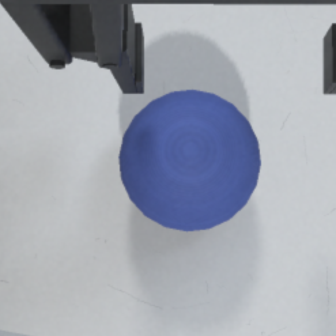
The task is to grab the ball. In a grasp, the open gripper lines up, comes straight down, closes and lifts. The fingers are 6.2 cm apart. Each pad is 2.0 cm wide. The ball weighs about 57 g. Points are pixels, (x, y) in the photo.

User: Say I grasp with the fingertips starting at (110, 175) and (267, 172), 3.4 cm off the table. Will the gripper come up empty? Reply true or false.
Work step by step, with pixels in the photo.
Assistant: Way in: clear.
The fingers overlap it by 2.3 cm from their tips.
Width at the pads: 5.4 cm
Once gripped, the pads press on it about 10° from head-on.
Weight: about 57 g
Center of mass: (189, 160), 0.6 cm horizontally from the middle of where it's gripped
The pads can hold that.
Answer: false
